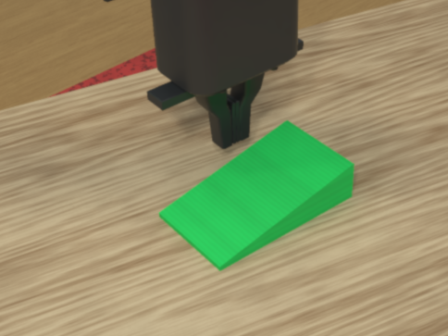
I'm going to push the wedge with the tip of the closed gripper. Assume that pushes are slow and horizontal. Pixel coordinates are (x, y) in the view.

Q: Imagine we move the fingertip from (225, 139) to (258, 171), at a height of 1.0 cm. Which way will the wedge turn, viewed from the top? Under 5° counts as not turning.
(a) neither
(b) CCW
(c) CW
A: a
